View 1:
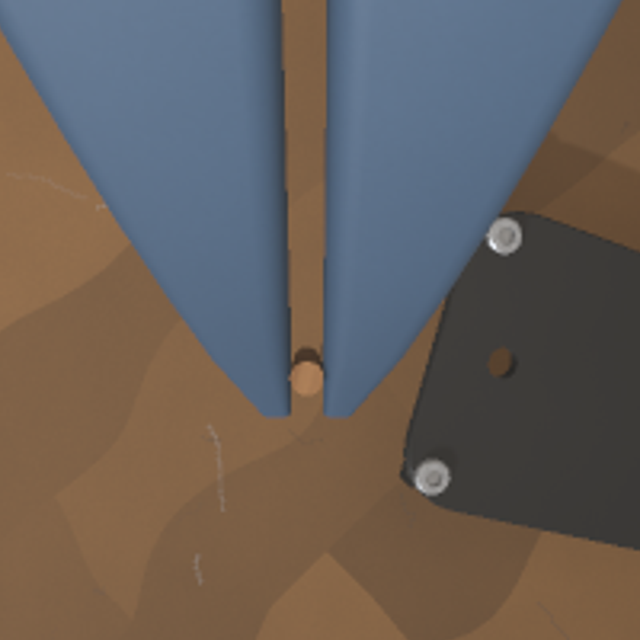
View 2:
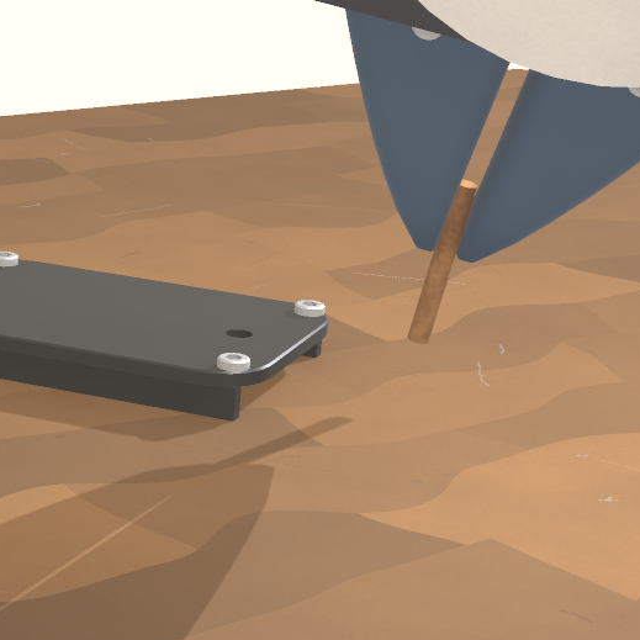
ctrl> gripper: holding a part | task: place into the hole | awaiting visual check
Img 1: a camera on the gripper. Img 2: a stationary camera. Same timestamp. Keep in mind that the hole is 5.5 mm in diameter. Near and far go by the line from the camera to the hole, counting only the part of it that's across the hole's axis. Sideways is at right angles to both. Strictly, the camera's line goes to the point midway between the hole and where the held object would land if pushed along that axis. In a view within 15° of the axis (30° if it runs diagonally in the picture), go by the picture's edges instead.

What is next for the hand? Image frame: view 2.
Swing the part's tail end 11 deg to the left and 6 deg away from the viewer, pivoting on its tip. Shift the part 34.7 mm to the left and 3.2 mm away from the viewer. Then guide it straight in.
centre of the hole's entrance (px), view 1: (503, 363)
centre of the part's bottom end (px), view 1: (307, 359)
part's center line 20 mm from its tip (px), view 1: (307, 370)
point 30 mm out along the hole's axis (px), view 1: (584, 401)
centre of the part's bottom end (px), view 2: (417, 339)
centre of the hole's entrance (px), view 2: (239, 333)
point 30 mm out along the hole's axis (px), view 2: (249, 183)
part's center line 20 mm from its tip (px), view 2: (447, 245)
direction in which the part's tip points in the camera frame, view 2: [-0.22, 0.87, 0.45]
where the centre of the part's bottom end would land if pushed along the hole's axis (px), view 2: (416, 351)
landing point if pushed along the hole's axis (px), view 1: (304, 357)
